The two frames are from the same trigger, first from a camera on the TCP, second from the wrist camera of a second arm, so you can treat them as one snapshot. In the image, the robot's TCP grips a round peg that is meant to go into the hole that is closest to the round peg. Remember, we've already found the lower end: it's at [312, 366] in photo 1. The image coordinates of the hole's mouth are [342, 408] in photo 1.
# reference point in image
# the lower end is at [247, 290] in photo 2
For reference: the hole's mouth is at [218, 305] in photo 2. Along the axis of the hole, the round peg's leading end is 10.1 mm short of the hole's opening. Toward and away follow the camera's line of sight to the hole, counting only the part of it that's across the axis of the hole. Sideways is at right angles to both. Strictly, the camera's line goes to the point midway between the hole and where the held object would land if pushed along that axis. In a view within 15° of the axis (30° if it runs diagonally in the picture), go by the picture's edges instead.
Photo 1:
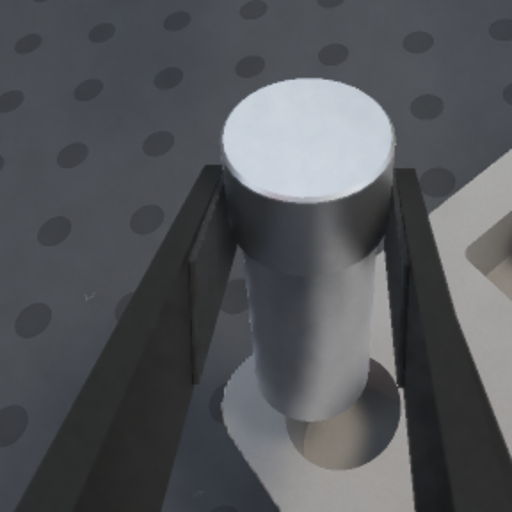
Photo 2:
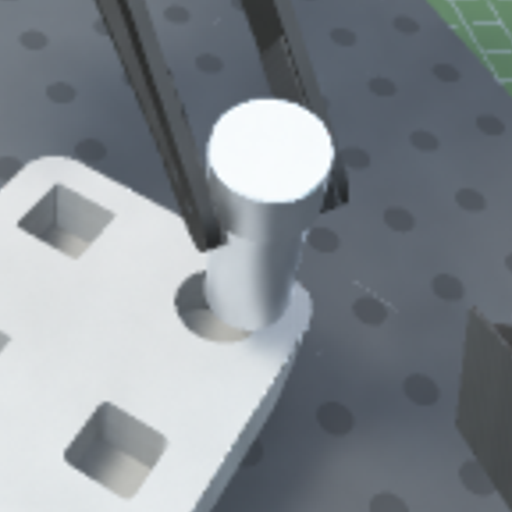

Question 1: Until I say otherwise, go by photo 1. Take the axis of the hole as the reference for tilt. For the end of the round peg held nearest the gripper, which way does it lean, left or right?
right

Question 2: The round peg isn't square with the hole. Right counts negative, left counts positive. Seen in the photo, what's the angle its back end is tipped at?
-12°

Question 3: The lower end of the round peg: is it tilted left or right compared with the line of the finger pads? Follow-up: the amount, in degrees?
0 deg

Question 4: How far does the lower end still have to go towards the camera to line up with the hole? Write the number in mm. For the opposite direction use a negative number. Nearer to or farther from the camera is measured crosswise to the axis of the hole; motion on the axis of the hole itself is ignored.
5.2

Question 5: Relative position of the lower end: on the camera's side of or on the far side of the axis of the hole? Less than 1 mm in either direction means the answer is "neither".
Far side

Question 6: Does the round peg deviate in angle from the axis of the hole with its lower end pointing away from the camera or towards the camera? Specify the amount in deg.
Towards, 1 deg

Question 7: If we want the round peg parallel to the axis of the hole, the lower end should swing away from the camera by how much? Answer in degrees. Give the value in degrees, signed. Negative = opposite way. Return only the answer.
1
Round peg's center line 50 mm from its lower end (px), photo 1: [308, 181]
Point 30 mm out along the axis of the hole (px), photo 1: [311, 337]
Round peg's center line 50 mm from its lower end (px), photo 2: [266, 176]
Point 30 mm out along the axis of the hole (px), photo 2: [242, 228]
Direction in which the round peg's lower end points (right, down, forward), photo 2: [0.02, 0.52, 0.85]
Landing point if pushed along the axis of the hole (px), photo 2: [239, 314]
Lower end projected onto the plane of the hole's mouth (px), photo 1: [322, 389]

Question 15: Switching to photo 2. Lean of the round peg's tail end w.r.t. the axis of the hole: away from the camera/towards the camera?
Towards

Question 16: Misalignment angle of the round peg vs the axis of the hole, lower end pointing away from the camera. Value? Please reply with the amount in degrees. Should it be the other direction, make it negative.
11
